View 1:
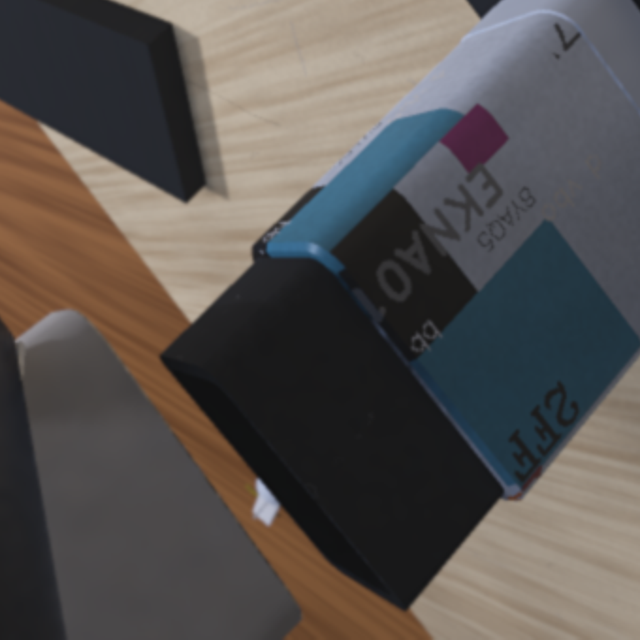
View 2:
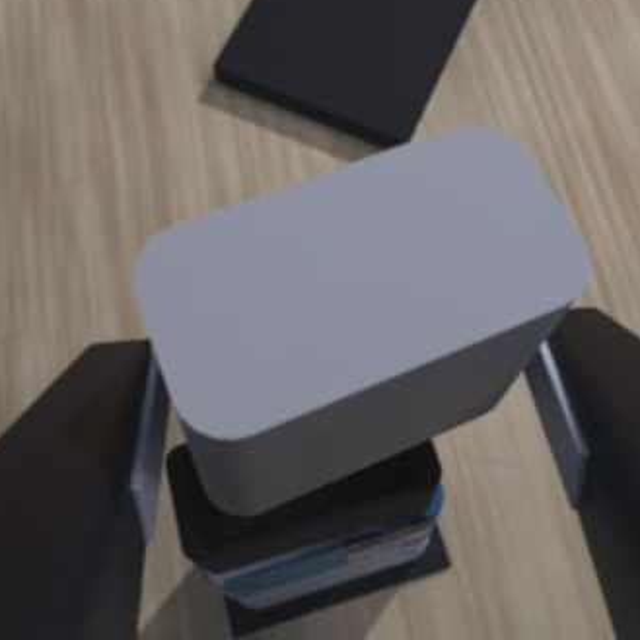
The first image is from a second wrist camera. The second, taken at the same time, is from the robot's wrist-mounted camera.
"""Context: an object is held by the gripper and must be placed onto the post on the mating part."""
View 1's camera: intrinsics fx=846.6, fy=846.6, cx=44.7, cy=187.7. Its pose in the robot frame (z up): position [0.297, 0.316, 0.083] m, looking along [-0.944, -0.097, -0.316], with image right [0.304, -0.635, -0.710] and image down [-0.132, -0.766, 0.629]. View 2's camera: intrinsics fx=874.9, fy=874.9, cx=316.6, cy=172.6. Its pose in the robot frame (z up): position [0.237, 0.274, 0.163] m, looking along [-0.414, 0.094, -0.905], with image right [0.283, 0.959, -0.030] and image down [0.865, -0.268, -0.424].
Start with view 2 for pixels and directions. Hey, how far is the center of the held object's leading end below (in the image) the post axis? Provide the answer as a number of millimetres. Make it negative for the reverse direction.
-7.7
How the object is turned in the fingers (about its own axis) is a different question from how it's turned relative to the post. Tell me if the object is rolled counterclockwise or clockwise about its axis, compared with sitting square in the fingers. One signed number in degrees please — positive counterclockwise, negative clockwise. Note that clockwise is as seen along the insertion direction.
19.2
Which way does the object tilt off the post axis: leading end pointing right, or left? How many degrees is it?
Left, 5.1 degrees
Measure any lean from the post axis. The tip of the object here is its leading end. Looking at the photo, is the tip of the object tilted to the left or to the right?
To the left.
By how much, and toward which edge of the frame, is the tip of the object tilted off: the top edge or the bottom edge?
1.6° toward the bottom edge
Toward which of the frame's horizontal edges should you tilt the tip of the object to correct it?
Toward the top edge
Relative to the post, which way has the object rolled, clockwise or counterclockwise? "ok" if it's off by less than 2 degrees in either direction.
Counterclockwise
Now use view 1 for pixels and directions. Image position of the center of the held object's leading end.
[167, 454]
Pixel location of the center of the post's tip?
[276, 477]
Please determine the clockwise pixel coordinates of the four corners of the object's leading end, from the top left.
[46, 312], [82, 305], [320, 632], [237, 576]
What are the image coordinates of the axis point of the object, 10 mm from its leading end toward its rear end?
[89, 520]
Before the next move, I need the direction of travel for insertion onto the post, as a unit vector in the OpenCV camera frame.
[0.73, -0.64, 0.24]
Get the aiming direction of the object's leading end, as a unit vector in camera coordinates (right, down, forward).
[0.79, -0.56, 0.25]
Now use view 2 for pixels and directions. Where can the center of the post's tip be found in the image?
[302, 466]
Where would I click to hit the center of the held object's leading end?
[341, 384]
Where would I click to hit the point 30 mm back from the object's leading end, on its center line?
[363, 272]
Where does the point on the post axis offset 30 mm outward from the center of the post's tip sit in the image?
[278, 394]
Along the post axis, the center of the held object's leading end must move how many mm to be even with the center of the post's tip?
5.5 mm
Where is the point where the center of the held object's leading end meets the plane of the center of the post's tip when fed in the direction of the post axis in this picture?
[342, 397]
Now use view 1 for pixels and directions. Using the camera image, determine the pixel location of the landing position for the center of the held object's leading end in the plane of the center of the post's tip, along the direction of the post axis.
[206, 415]
